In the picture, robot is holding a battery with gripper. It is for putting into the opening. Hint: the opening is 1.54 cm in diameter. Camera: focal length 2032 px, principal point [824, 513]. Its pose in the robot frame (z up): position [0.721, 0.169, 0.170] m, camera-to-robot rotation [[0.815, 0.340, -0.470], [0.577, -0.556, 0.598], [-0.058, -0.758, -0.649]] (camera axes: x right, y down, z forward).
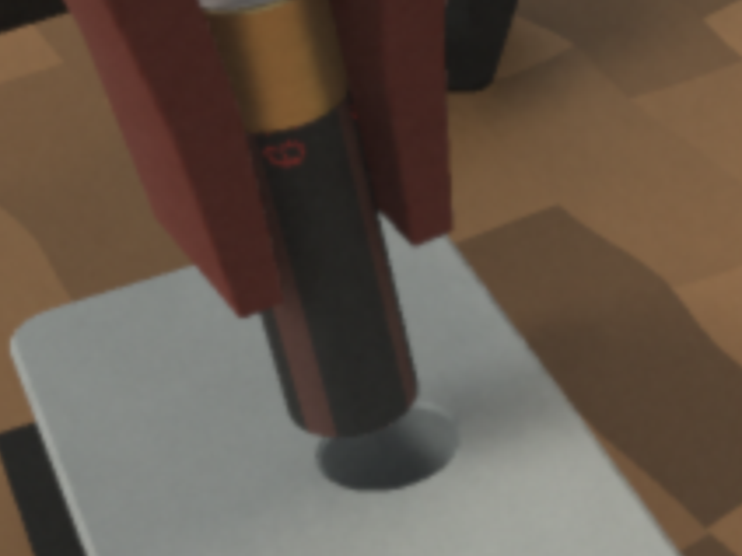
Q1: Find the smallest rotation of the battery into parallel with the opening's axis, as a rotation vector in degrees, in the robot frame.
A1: [0, 0, 0]
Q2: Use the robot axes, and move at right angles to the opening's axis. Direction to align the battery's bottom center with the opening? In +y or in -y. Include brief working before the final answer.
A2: Move right ≈ 2.5 mm, along [0.60, 0.80, 0.00]
Move away from the camera ≈ 0.4 mm, along [-0.80, 0.60, 0.00]
y: 2.5 × 0.8 + 0.4 × 0.6 = 2.2 mm
Answer: +y
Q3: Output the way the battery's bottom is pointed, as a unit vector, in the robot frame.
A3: [0.00, 0.00, -1.00]
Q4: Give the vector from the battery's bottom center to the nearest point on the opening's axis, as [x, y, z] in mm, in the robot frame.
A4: [1.2, 2.2, 0.0]
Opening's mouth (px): [389, 444]
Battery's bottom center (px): [354, 399]
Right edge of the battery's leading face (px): [418, 384]
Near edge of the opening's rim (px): [400, 485]
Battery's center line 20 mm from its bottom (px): [314, 246]
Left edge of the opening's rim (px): [321, 461]
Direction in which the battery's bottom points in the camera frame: [0.06, 0.76, 0.65]
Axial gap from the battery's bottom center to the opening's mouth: 7.4 mm
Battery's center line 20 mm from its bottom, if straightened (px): [313, 246]
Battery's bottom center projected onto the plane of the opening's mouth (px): [368, 452]
